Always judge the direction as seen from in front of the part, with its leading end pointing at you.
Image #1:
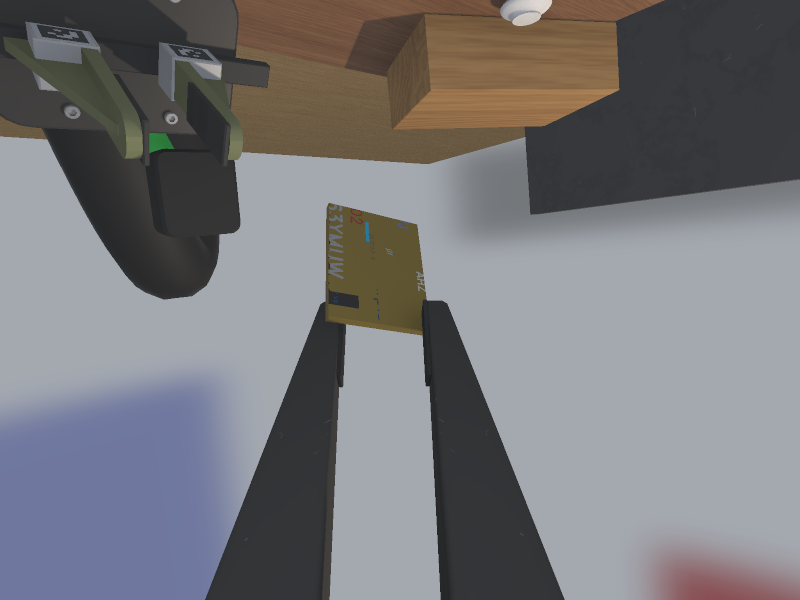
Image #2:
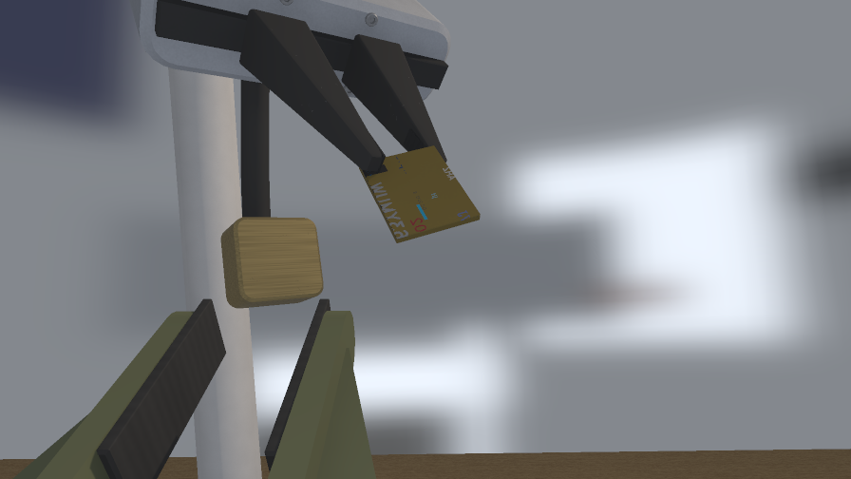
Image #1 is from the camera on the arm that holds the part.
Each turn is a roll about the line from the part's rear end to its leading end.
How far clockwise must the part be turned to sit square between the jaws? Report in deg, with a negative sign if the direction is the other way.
23
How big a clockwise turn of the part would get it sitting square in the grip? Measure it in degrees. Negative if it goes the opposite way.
23
